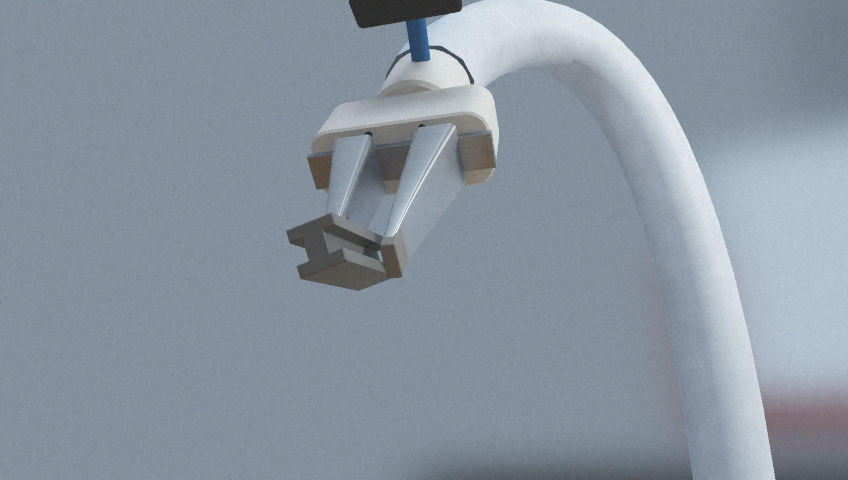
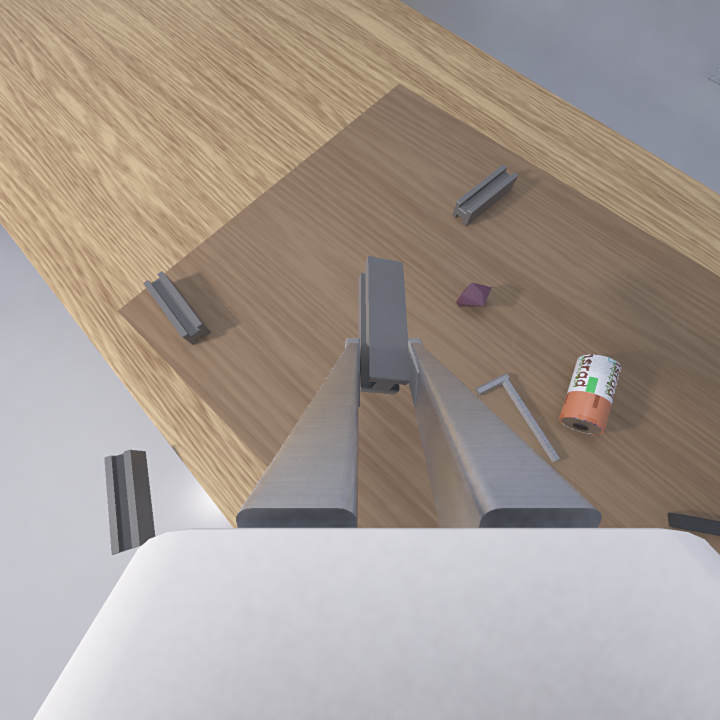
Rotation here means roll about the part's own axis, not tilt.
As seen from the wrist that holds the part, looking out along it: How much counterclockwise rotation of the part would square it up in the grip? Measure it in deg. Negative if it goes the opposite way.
15
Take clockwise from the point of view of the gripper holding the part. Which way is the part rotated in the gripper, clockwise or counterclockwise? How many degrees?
15° clockwise
